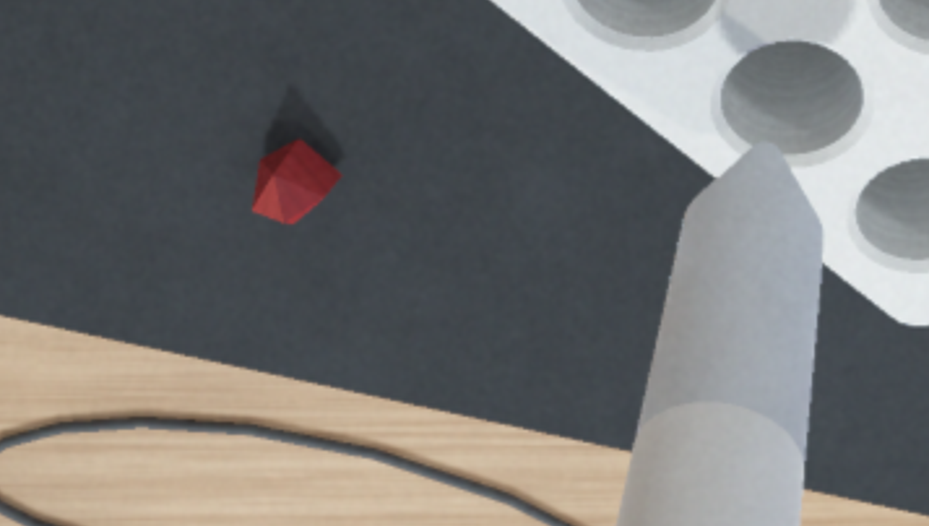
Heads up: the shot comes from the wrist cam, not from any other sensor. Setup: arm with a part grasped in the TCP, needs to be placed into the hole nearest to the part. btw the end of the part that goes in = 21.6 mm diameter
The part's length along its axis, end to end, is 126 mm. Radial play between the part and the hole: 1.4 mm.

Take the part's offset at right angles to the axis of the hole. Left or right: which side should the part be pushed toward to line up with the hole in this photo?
right

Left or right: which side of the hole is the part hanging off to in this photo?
left

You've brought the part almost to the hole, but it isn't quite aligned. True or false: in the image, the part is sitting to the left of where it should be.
True

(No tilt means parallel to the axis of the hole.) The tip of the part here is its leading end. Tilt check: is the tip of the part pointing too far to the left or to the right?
right

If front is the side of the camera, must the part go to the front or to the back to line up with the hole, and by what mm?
To the front, 1.9 mm.

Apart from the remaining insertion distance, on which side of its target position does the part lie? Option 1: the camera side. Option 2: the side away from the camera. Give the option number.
2

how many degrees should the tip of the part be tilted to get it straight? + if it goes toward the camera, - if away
+3°
